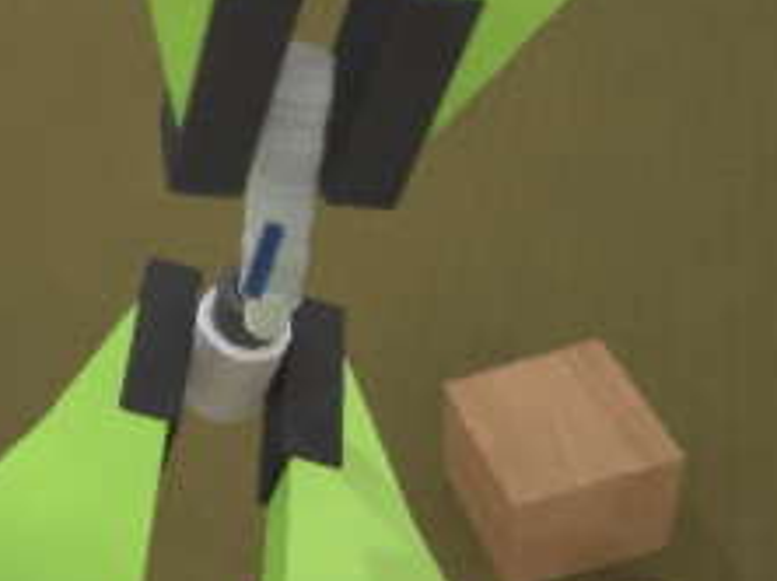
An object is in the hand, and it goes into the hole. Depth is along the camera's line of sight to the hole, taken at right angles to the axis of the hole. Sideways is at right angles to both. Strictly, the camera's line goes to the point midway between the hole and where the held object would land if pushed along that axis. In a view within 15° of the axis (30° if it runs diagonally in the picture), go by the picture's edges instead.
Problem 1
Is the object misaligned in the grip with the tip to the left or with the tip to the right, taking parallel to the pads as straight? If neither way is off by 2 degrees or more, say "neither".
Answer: right
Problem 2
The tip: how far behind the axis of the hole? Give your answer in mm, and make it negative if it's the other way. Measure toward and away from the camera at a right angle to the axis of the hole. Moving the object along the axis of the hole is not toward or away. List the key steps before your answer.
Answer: Tip at (266, 322), hole at (257, 289)
Gap along the axis ≈ 2.1 mm
Pushed straight in, it lands at (262, 331)
Its miss has a component of 36.5 px toward the viewer
Scale that way ≈ 5.94 px/mm
Offset = 36.5 / 5.94 = 6.1 mm
=> -6.1
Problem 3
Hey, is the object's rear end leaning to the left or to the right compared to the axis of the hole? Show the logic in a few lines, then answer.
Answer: Tip at (266, 322)
30 mm back along its center line: (285, 164)
If it were straight, that would be at (330, 167)
The difference has a component of 42.8 px to the left
At about 9.25 px/mm, that's 42.8 / 9.25 = 4.6 mm
Its rear end leans asin(4.6 / 30) = 9° that way, so its tip points to the right
=> left
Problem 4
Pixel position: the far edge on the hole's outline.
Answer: (264, 272)
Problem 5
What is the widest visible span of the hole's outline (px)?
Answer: 49
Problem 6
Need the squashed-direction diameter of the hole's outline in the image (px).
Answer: 37
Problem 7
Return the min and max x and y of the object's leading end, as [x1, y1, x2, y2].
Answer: [244, 304, 287, 340]
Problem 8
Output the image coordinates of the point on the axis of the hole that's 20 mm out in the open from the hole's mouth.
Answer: (295, 192)
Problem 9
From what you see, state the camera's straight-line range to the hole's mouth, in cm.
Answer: 16.0 cm
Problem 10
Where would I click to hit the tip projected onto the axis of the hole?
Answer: (260, 280)
